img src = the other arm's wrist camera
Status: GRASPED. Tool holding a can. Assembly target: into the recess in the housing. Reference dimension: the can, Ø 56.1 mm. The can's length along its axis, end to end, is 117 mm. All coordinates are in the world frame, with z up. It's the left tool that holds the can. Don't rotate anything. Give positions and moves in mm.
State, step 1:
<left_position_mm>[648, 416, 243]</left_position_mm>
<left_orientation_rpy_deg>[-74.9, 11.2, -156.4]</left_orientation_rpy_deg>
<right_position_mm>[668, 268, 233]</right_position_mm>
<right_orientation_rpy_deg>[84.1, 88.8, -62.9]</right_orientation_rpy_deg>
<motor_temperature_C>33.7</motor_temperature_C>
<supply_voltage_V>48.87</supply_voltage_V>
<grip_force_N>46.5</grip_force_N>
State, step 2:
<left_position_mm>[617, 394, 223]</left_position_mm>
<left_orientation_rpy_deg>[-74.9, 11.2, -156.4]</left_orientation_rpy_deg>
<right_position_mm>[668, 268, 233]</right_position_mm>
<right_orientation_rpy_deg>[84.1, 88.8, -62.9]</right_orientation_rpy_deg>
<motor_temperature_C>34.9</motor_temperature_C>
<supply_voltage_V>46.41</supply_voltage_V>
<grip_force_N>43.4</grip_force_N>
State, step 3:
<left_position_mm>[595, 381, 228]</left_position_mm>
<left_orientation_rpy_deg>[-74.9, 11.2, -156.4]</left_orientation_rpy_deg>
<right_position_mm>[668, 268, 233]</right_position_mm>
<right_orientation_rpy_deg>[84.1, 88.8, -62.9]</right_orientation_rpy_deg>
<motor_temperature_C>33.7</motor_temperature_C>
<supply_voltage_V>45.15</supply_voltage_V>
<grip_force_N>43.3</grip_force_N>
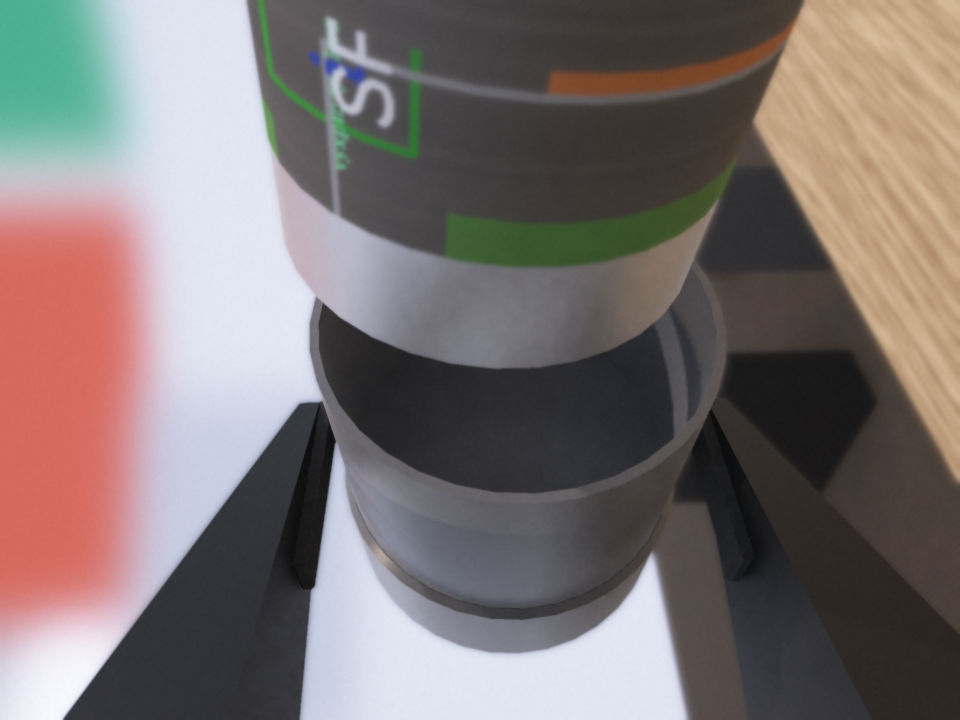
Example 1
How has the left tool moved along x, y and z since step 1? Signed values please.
[-53, -35, -15]
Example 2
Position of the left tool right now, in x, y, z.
[595, 381, 228]
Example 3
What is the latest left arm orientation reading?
[-74.9, 11.2, -156.4]
